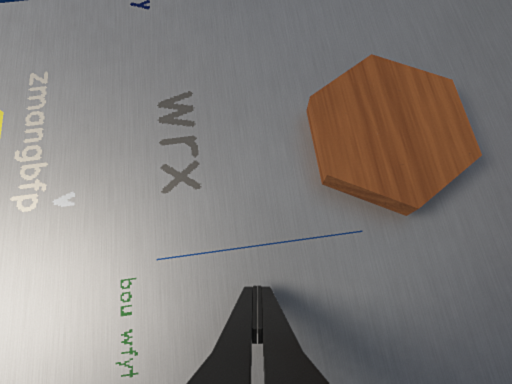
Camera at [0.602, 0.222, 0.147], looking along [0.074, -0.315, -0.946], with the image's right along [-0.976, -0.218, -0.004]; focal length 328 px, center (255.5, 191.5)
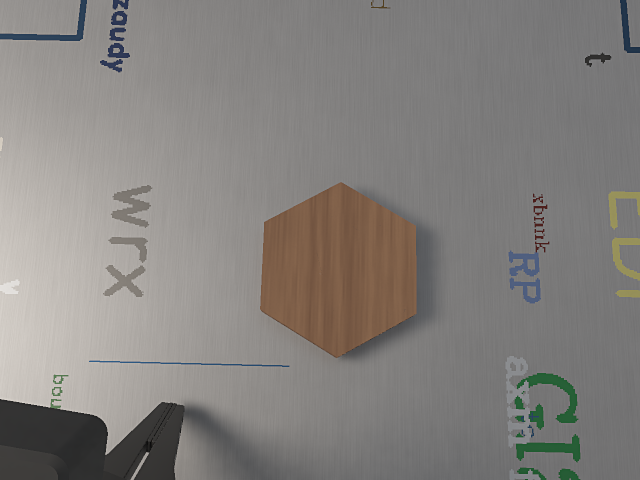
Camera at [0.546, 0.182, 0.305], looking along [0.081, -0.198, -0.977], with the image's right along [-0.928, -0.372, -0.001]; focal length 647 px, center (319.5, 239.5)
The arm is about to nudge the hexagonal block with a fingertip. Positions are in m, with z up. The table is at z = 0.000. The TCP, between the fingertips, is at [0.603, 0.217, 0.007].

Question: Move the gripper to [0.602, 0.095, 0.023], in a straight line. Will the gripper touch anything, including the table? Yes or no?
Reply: No

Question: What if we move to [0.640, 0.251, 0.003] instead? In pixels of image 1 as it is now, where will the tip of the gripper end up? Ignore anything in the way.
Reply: [147, 359]
